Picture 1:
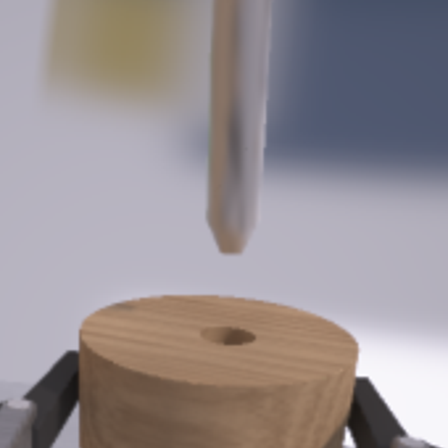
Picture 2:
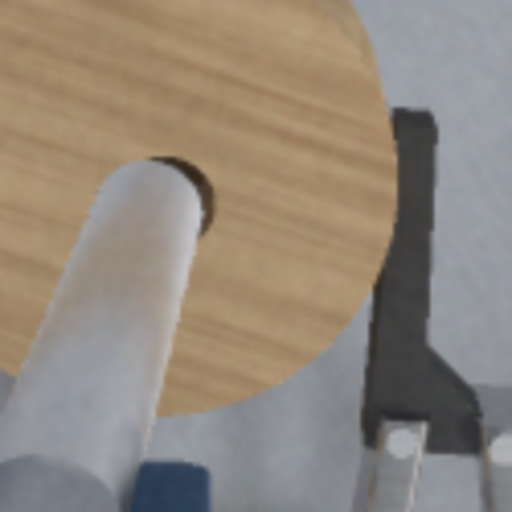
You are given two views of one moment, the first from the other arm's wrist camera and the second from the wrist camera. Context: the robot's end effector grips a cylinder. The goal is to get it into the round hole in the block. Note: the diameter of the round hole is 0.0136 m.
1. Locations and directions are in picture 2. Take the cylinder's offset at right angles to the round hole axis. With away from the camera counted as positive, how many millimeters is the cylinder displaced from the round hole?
-8.6 mm
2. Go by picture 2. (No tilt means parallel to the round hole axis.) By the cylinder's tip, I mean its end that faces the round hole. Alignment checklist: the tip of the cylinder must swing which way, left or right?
left
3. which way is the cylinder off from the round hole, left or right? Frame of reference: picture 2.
left
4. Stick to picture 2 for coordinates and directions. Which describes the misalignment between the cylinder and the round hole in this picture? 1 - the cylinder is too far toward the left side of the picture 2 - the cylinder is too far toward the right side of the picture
1
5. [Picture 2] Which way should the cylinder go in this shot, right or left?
It should go right.
